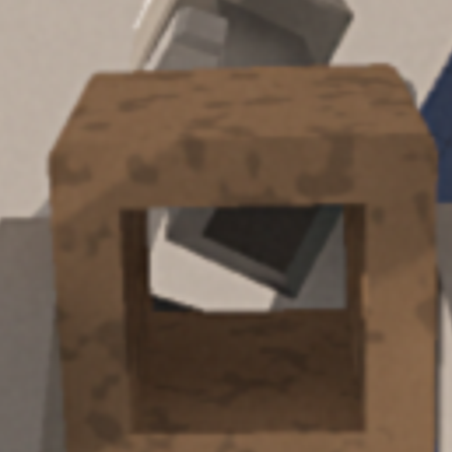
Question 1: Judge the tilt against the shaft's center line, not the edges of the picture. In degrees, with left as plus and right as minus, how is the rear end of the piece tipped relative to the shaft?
+2°
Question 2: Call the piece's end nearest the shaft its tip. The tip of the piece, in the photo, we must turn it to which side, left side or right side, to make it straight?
left
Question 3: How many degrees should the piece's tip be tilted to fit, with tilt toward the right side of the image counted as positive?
-2°
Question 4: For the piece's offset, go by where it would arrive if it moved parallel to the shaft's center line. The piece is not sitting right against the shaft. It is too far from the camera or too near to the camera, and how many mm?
Too near to the camera, by 1 mm.
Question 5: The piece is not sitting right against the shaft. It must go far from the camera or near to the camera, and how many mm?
Far from the camera, by 1 mm.
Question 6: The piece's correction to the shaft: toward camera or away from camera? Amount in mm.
Away from camera, 1 mm.
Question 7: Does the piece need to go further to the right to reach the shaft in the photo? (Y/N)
Y
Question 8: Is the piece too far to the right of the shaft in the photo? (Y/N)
N
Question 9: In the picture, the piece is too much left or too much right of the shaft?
Too much left
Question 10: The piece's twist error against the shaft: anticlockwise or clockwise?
The twist error is anticlockwise.
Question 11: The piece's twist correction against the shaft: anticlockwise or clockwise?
The twist correction is clockwise.
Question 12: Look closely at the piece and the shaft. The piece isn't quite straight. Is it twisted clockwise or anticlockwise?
anticlockwise
